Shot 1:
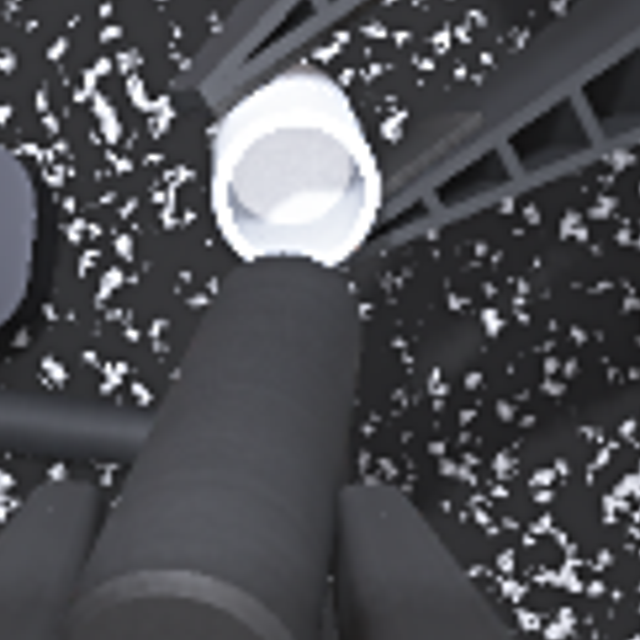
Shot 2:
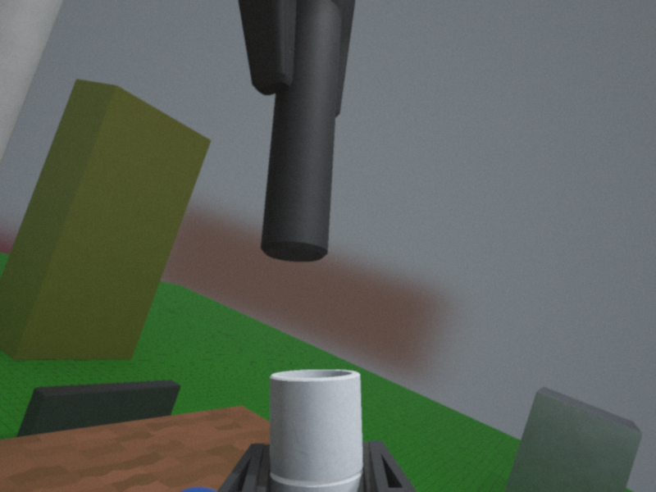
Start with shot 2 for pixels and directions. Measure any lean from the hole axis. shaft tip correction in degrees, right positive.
5
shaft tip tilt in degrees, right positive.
-5
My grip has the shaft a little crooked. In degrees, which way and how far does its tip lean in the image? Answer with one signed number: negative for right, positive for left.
5°
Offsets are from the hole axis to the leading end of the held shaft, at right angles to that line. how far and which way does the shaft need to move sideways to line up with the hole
4.5 mm right
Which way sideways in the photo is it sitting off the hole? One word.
left
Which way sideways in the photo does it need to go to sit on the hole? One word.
right
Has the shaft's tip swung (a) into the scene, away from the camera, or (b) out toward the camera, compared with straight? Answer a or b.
b
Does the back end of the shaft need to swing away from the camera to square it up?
No
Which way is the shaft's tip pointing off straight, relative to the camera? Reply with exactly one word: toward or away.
toward
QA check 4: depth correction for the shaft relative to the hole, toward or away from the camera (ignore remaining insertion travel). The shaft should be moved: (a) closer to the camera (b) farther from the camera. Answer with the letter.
a
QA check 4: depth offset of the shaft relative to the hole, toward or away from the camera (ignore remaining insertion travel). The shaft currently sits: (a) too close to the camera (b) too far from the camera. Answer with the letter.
b
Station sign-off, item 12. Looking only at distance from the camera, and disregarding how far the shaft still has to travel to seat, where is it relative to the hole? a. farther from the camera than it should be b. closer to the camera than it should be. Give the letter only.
a
